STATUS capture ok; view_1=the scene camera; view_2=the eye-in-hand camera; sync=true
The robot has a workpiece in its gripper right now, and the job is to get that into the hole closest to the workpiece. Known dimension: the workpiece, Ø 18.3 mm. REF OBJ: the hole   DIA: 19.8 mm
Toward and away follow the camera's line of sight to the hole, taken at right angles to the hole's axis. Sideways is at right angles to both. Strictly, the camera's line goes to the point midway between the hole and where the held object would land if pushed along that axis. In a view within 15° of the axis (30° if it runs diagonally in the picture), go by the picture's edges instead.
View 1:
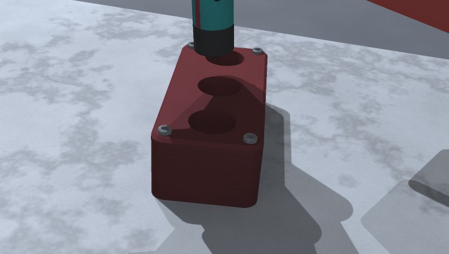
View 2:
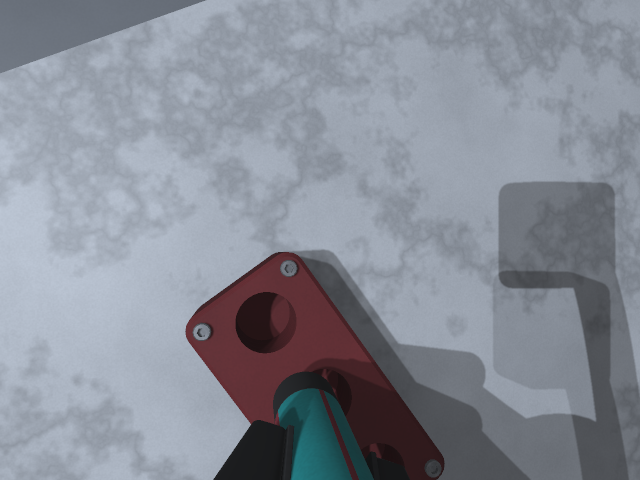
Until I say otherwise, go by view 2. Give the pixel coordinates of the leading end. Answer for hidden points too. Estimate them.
[304, 401]
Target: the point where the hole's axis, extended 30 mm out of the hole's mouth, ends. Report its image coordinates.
[343, 437]
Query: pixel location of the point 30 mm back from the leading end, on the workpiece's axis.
[319, 457]
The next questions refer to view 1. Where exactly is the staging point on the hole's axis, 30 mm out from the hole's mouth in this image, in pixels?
[223, 24]
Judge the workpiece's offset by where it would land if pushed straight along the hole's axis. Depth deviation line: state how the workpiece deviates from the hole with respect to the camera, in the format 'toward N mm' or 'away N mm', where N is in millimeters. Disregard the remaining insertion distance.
away 9 mm
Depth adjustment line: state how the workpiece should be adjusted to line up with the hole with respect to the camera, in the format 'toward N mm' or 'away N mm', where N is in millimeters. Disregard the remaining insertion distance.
toward 9 mm
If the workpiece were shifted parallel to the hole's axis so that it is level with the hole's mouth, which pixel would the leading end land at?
[212, 77]
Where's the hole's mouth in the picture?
[219, 86]
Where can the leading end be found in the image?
[213, 48]
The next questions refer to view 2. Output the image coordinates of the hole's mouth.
[322, 399]
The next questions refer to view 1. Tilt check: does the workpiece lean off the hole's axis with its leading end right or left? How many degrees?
Right, 4 degrees
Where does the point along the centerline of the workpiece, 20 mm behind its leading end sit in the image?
[212, 7]
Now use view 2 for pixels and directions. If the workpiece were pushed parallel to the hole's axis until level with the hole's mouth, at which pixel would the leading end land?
[297, 386]
